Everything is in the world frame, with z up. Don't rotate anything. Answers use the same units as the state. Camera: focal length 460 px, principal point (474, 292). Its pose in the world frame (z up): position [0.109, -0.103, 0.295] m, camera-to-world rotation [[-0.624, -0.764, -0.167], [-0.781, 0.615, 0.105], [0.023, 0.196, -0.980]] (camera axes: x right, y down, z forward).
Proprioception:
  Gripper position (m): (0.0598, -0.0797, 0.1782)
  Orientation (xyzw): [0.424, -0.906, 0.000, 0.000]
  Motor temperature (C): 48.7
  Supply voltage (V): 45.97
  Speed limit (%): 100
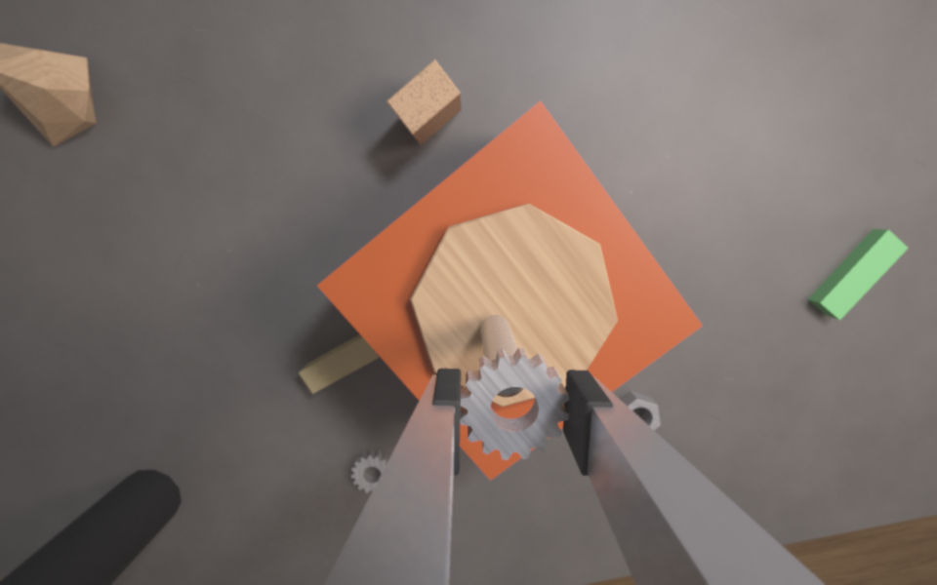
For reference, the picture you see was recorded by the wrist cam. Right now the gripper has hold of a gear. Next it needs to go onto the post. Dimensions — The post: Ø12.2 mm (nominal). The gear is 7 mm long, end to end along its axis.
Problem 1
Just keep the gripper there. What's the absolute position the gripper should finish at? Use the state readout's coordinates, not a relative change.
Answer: (0.0598, -0.0797, 0.1782)
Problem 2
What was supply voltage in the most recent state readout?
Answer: 45.97 V
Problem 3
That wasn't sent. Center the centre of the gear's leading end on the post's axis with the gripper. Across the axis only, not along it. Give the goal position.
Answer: (0.0598, -0.0797, 0.1782)
